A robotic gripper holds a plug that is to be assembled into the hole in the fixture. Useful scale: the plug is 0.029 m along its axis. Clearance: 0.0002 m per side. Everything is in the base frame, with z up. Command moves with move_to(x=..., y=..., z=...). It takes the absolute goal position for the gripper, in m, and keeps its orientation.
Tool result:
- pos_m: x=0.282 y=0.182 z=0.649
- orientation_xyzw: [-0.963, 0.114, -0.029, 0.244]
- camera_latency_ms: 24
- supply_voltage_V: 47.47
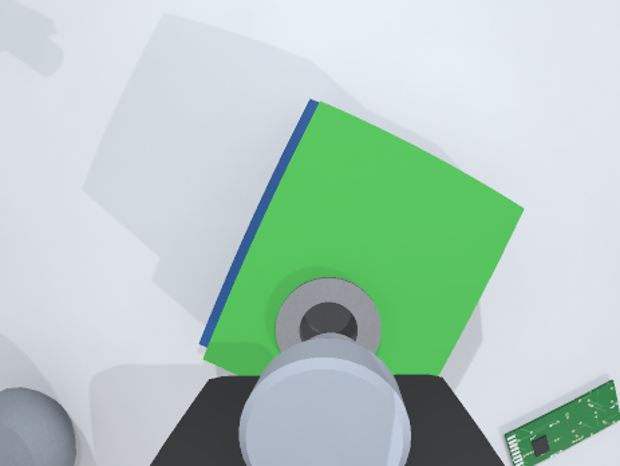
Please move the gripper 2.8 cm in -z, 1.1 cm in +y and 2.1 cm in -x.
move_to(x=0.261, y=0.193, z=0.621)
